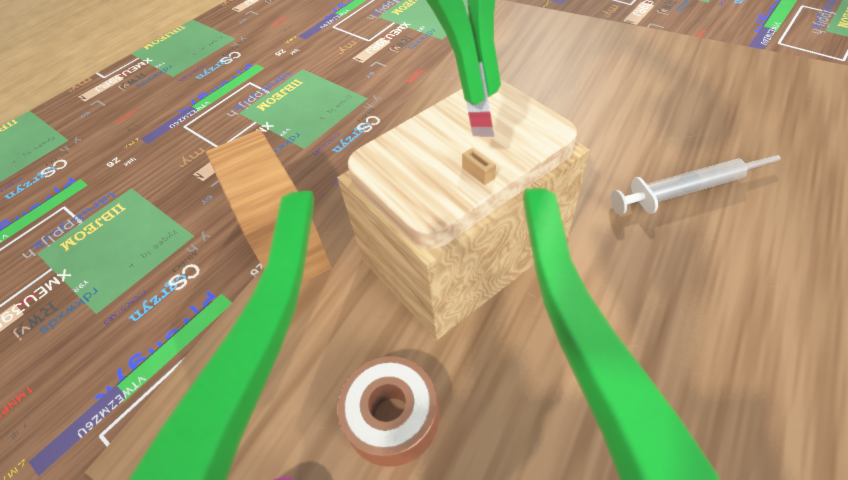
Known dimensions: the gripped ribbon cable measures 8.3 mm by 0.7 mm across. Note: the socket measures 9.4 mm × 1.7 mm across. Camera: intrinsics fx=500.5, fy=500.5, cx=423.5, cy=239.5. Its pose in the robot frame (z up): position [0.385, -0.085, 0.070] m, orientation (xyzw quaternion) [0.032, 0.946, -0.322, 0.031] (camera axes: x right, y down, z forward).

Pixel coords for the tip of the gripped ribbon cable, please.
(483, 136)
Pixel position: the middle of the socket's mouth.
(478, 158)
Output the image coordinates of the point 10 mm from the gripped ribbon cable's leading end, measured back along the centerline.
(478, 111)
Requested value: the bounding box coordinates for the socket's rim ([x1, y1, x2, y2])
[468, 151, 488, 165]
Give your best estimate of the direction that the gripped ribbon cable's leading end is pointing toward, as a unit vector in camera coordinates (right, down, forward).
[0.23, 0.74, 0.63]
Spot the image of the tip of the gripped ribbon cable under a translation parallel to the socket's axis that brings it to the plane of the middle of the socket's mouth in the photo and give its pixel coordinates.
(482, 159)
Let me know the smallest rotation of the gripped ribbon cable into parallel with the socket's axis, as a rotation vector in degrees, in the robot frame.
[-12, -9, 0]
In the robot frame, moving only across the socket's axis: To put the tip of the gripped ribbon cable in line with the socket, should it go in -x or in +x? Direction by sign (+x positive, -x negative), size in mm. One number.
+1.6
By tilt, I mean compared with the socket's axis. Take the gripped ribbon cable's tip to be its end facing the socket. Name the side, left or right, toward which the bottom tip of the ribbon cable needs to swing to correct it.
left
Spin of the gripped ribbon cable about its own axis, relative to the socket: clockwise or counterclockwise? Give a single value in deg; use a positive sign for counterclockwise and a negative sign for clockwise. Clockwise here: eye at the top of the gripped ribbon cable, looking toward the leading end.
+28
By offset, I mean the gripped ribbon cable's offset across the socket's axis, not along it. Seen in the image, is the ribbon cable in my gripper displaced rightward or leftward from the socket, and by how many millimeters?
Rightward, 1.6 mm
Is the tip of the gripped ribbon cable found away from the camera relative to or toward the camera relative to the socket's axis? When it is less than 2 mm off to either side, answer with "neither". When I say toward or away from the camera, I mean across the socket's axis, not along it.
neither
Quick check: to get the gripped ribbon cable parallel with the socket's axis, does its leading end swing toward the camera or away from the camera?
Away
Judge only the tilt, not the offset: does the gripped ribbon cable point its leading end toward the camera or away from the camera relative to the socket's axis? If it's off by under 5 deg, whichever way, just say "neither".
Toward
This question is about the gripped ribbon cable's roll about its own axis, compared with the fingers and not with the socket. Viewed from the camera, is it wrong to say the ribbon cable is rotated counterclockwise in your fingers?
No
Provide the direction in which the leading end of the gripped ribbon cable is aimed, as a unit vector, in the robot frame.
[-0.15, 0.21, -0.97]
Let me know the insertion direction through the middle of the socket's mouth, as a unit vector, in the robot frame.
[0.00, 0.00, -1.00]
